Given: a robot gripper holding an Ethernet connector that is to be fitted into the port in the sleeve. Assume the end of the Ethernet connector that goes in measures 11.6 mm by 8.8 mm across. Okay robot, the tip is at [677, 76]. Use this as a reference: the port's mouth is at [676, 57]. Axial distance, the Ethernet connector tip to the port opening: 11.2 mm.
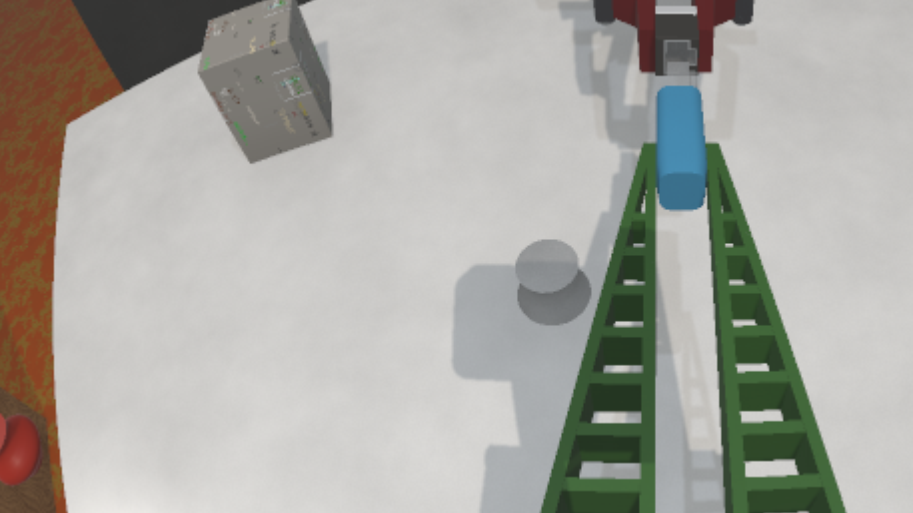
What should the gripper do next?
It's lined up and straight, so push it straight in.
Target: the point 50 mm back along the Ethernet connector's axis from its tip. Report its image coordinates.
[681, 185]
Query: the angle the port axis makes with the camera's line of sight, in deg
32 deg
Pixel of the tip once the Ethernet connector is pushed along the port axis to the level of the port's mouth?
[676, 57]
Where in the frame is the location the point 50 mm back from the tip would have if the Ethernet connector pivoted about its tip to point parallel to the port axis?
[681, 185]
